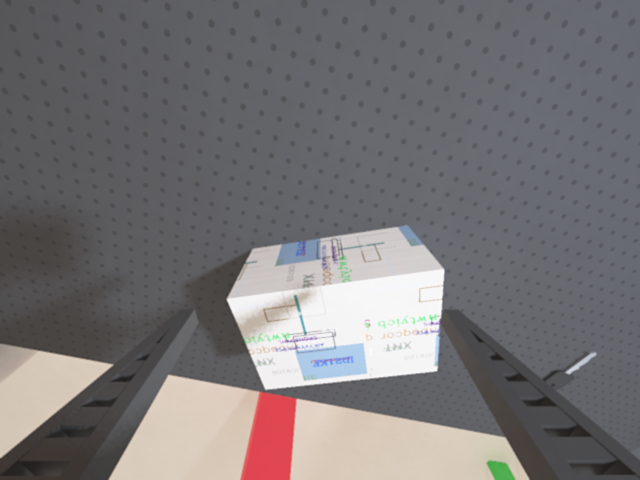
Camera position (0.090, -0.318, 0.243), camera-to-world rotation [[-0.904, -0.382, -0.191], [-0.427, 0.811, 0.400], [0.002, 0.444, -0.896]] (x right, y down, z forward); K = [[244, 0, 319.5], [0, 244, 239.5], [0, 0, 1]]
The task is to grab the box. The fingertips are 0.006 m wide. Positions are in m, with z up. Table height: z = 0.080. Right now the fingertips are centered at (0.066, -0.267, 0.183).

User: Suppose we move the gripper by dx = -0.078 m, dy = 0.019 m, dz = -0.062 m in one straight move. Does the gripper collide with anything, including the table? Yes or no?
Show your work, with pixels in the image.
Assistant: Path of the gripper's tip: (319, 316) to (416, 305)
Height above the table: 0.103 m to 0.041 m
After 0.075 m, a finger hits the box at (331, 302).
Answer: Yes
